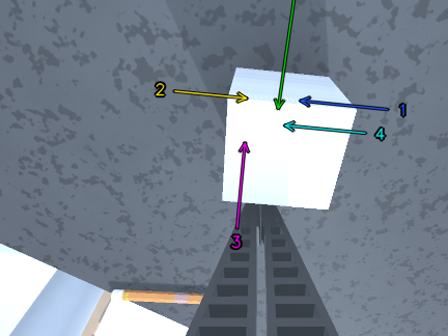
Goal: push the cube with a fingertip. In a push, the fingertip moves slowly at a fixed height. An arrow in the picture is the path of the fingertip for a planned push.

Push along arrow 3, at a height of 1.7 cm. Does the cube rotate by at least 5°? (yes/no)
yes
